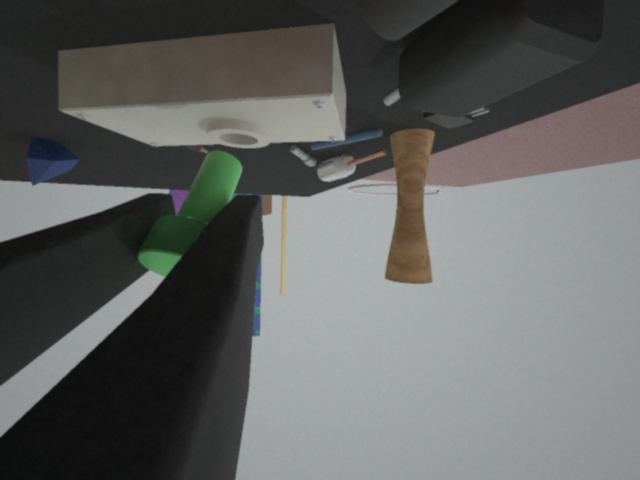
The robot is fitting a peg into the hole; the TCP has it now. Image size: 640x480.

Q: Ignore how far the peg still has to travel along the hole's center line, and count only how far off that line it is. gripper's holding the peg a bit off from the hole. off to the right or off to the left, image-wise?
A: to the left

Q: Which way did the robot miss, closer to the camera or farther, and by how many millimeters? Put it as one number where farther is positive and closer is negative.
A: -15.7 mm

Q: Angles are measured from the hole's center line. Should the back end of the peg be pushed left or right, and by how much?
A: Right, 16°

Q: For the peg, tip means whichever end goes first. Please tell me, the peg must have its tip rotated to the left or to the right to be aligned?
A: To the left.

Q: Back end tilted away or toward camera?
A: toward
